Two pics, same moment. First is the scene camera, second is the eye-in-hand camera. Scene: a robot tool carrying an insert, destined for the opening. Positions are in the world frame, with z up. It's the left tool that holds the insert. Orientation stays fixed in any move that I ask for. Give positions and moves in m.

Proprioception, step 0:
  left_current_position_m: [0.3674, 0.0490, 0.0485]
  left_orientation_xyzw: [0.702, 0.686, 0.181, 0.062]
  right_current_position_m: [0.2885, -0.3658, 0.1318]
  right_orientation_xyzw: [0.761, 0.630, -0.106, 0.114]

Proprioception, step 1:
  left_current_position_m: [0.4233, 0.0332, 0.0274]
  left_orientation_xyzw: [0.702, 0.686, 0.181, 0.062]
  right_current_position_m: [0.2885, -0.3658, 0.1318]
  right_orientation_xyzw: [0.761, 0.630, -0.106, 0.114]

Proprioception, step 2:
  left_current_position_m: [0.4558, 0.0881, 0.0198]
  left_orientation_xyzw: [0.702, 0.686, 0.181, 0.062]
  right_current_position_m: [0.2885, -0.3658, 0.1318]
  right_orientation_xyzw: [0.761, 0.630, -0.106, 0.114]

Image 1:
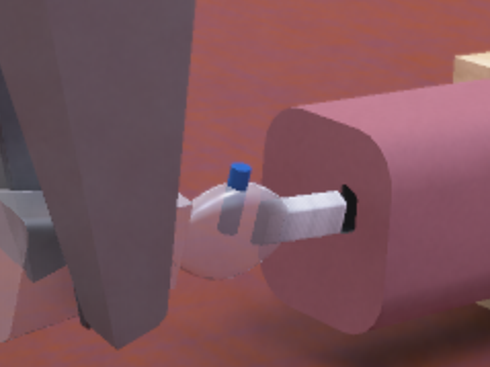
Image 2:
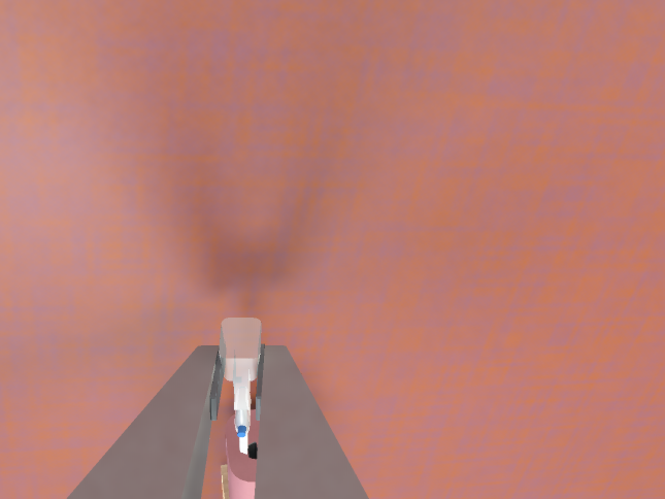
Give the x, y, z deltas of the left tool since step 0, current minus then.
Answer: [0.0884, 0.0391, -0.0287]
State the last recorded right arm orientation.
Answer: [0.761, 0.630, -0.106, 0.114]
